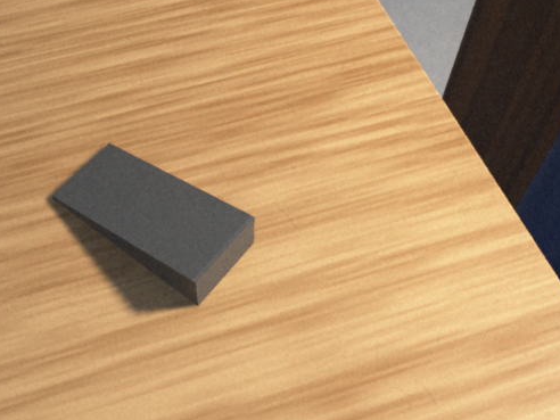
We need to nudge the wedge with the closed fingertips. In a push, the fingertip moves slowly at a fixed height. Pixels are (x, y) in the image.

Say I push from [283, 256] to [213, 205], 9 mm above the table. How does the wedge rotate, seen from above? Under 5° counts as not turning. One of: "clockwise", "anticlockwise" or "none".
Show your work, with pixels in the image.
In the image, it goes mostly left.
The center of mass is at [168, 225].
The push's line passes above the center of mass.
Pushing left, above the center of mass, turns it counterclockwise.
Answer: anticlockwise
